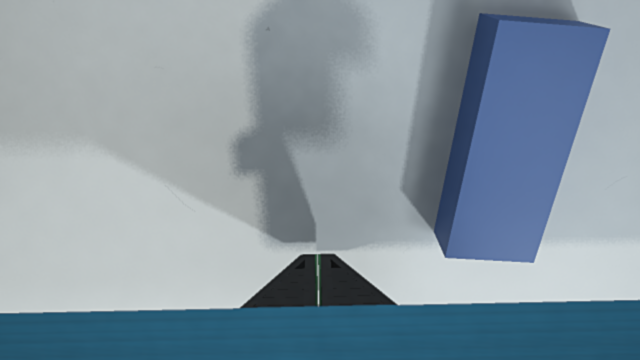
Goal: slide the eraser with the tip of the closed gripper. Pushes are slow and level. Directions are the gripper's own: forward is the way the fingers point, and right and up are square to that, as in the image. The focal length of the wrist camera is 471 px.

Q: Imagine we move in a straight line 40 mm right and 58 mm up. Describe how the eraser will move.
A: It slides, and turns clockwise by about 15° (seen from above).

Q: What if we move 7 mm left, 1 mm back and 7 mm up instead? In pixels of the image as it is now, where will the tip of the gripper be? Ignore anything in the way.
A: [290, 245]

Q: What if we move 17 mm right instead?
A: [378, 261]
